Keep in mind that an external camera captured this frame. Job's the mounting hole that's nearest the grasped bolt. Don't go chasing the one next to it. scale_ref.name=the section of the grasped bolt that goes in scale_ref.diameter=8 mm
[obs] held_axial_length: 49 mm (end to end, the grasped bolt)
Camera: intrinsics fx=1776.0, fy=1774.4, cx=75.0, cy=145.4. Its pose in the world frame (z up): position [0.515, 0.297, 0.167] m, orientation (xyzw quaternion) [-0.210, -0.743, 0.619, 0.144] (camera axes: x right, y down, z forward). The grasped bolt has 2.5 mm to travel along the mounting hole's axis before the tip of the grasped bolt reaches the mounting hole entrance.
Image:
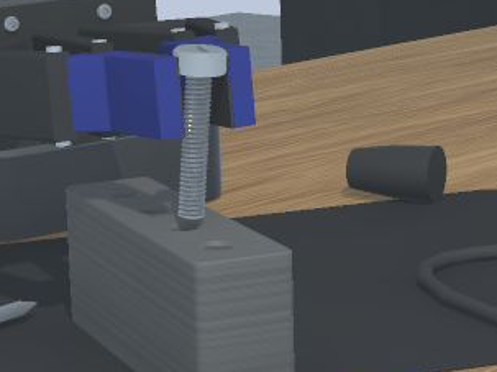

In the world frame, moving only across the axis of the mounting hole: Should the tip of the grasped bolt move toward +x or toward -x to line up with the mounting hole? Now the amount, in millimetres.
+x, 3 mm
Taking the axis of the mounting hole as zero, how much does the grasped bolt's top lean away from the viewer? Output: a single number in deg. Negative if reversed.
-3
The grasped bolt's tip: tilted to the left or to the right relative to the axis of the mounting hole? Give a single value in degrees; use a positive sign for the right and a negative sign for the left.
-5
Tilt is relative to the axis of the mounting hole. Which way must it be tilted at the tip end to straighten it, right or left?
right
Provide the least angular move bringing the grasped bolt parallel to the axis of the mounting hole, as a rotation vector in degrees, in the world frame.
[5, 2, 0]
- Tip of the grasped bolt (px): (191, 215)
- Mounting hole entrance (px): (183, 226)
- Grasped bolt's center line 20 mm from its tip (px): (194, 149)
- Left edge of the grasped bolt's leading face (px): (178, 215)
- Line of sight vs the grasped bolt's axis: 73°
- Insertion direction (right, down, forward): [0.05, 0.98, 0.19]
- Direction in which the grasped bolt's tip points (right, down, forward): [-0.04, 0.97, 0.25]
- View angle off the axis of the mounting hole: 76°
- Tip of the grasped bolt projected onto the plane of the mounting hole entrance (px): (191, 224)
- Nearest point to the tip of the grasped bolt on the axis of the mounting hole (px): (183, 218)
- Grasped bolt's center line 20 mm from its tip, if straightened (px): (188, 148)
